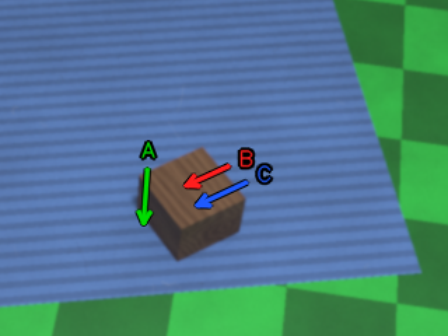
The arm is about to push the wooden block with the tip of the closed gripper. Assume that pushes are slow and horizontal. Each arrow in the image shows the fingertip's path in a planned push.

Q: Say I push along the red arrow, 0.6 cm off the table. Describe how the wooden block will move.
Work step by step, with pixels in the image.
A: The push goes from (228, 166) to (186, 185).
In the image, it goes mostly left.
The center of mass is at (189, 204). Projected to the push's height, it's at (188, 214).
The push's line passes above the center of mass.
Pushing left, above the center of mass, turns it counterclockwise.
Answer: It slides, and turns counterclockwise by about 30° (seen from above).
